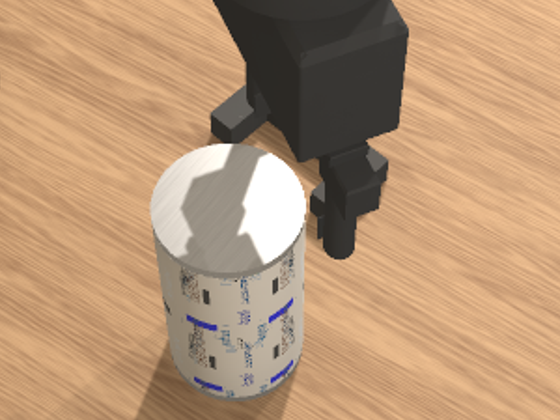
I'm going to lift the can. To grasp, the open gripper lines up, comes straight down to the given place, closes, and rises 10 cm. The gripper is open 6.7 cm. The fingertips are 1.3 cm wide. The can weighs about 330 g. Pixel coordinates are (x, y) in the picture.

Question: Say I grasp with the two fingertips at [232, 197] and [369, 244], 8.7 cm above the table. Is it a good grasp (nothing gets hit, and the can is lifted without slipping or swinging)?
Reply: No
